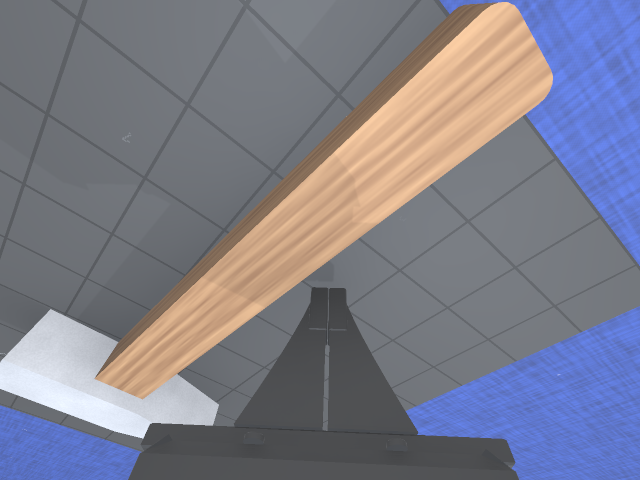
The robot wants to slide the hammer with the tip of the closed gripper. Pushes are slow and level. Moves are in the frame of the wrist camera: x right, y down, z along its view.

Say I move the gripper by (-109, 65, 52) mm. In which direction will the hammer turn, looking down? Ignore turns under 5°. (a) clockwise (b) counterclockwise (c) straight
a

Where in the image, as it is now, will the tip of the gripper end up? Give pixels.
(135, 393)

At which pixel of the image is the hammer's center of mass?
(120, 373)
